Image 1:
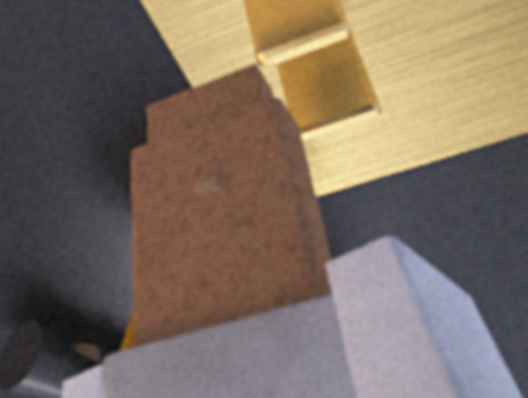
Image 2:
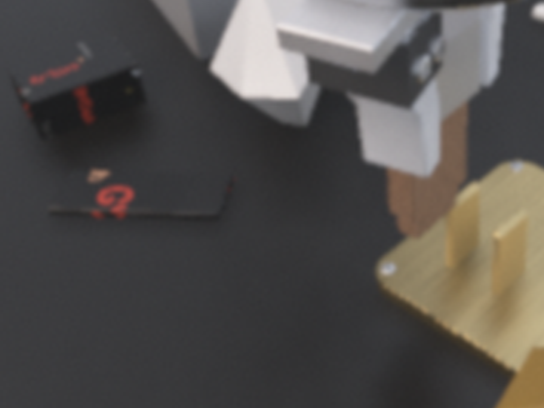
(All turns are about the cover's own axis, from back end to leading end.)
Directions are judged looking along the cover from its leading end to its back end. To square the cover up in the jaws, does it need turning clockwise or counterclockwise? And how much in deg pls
Clockwise, 14 degrees
